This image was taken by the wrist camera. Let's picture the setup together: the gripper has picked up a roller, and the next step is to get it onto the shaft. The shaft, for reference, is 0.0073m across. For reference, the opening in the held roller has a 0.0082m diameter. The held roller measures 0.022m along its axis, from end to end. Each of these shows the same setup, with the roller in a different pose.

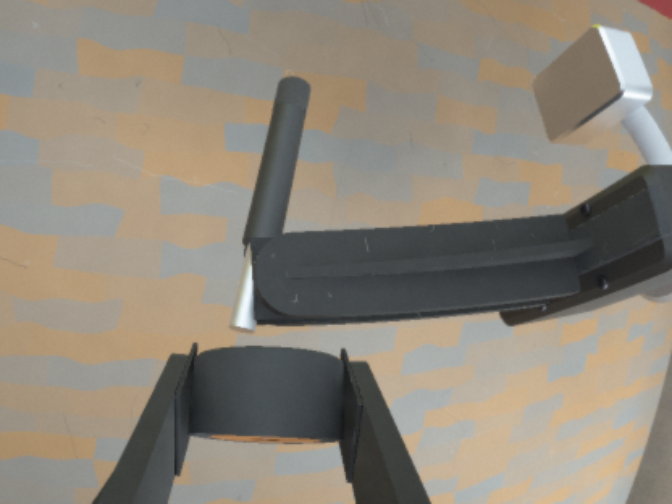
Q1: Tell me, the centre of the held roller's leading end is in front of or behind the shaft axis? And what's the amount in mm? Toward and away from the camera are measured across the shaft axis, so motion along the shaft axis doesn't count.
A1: Behind, 2.0 mm

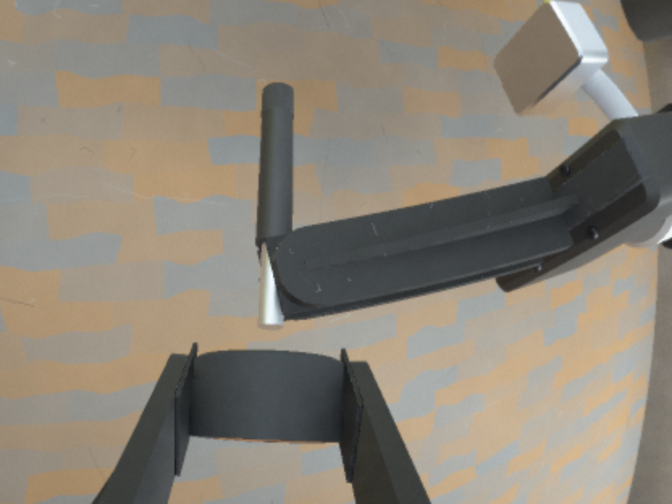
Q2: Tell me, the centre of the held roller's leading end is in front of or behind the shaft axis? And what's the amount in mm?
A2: In front, 1.8 mm

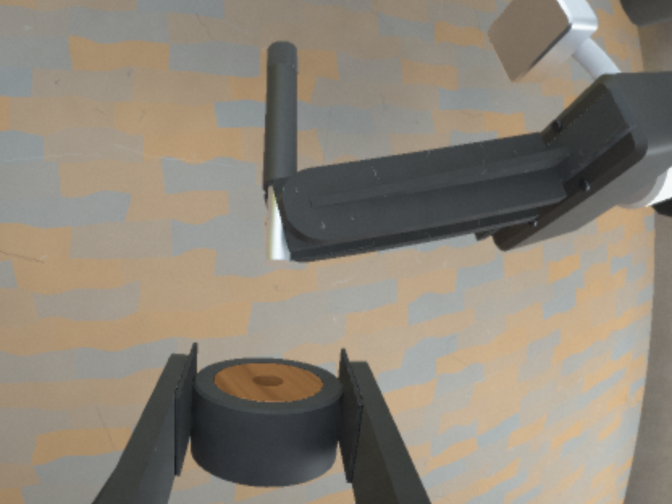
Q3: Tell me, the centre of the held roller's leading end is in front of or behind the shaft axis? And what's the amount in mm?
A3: In front, 1.6 mm

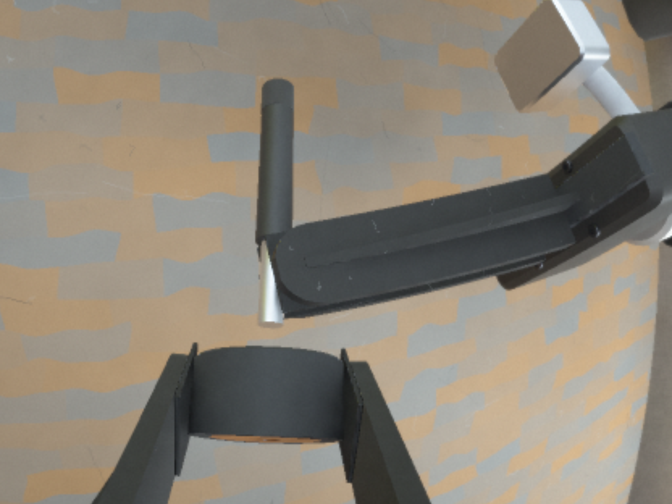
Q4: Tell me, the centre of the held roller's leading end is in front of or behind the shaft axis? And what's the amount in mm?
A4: 0.0 mm

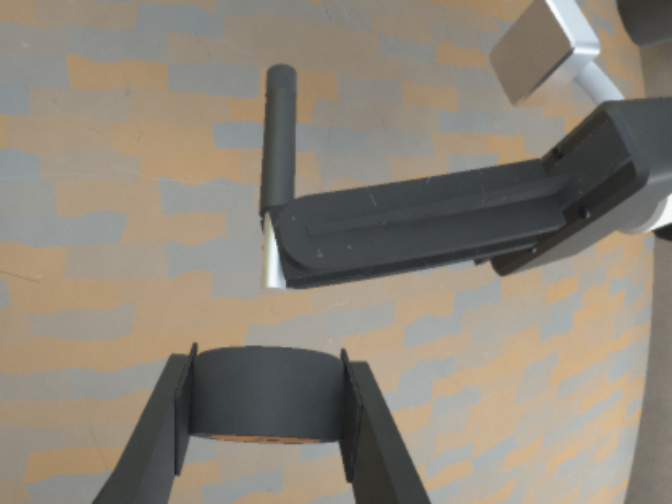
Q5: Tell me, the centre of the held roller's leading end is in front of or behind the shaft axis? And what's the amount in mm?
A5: In front, 2.1 mm

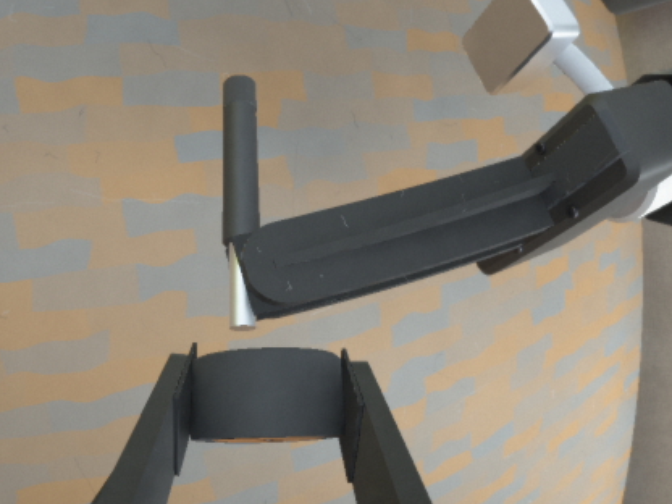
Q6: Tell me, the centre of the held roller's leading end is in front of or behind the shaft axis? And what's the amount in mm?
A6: Behind, 2.7 mm

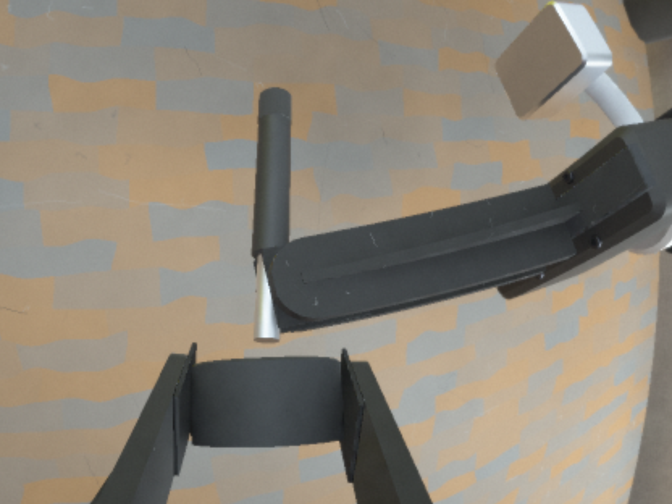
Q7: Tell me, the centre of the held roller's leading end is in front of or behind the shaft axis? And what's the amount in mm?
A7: 0.0 mm

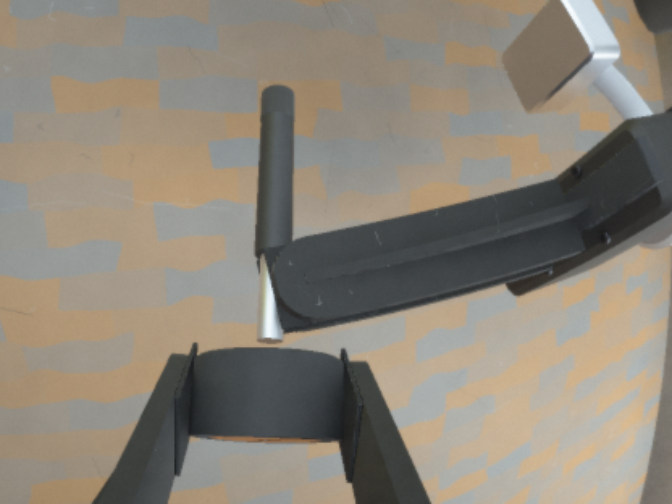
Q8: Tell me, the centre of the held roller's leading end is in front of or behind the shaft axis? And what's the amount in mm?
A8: Behind, 1.8 mm
